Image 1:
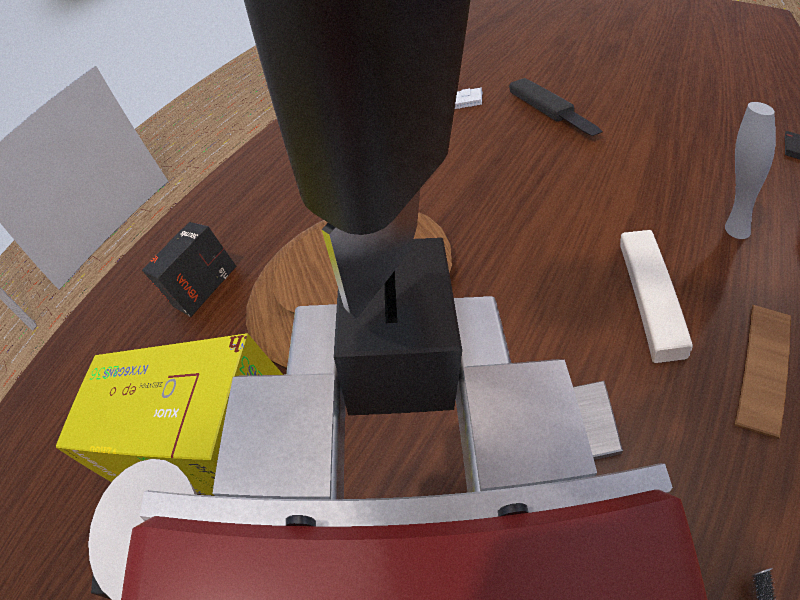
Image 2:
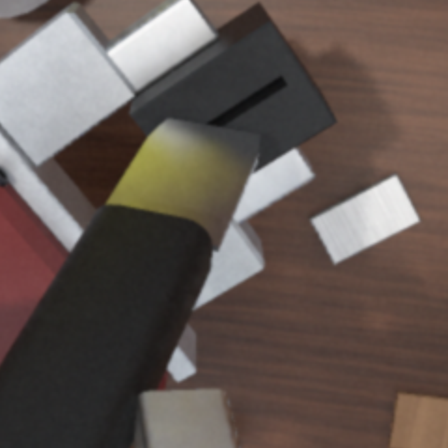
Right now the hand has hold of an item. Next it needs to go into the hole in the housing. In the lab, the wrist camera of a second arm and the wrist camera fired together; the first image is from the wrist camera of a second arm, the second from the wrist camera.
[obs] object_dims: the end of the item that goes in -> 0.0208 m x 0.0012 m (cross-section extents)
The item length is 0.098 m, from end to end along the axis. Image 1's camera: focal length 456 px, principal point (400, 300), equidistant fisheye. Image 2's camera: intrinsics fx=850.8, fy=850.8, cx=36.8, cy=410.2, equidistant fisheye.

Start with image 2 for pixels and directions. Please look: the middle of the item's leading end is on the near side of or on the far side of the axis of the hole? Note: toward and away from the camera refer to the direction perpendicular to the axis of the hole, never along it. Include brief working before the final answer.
Image 2: tip at (213, 127), hole at (238, 109)
Image 1: tip at (383, 282), hole at (389, 283)
Let g be the gap along the axis, d the offset away from image 2's camera, and s the offset to the right in image 2
s ≈ -5.2 mm
In image 2 it looks 2.5 mm out along the axis: 0.29 g + 0.96 d + 0.05 s = 2.5
In image 1 it looks 0.2 mm out along the axis: 0.71 g - 0.32 d + 0.63 s = 0.2
Solving: g = 5.4 mm, d = 1.2 mm
=> far side

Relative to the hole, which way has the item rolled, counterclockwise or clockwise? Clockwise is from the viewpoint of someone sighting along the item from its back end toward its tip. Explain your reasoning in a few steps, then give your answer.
Across its tip, its midline runs from (168, 119) to (259, 135)
Matched to the hole, that would run from (178, 144) to (251, 109)
So it's rolled about 38° clockwise
=> clockwise

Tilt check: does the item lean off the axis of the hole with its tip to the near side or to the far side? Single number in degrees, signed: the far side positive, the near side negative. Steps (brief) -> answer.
Tip at (213, 127)
50 mm back along its center line: (123, 296)
If it were straight, that would be at (224, 238)
The difference has a component of 56.6 px to the far side
At about 6.26 px/mm, that's 56.6 / 6.26 = 9.0 mm
Its back end leans asin(9.0 / 50) = 10° that way, so its tip points to the near side
=> -10

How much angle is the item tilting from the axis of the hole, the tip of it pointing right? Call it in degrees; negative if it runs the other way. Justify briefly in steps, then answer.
Tip at (213, 127)
50 mm back along its center line: (123, 296)
If it were straight, that would be at (224, 238)
The difference has a component of 112.3 px left
At about 6.97 px/mm, that's 112.3 / 6.97 = 16.1 mm
Its back end leans asin(16.1 / 50) = 19° that way, so its tip points right
=> 19

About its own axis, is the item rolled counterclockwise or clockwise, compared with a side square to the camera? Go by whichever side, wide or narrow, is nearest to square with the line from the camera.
counterclockwise
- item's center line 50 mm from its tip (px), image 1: (372, 87)
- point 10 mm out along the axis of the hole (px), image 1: (387, 247)
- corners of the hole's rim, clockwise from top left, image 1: (383, 250), (393, 249), (397, 322), (385, 323)
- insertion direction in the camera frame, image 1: [0.03, 0.68, 0.73]
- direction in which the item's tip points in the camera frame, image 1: [-0.01, 0.36, 0.93]
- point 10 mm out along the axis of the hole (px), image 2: (241, 125)
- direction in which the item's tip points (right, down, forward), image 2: [0.41, -0.73, 0.55]
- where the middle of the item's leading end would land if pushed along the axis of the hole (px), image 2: (212, 118)
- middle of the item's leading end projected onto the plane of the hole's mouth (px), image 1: (384, 301)

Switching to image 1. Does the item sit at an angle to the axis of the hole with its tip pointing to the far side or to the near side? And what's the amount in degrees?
far side, 22°
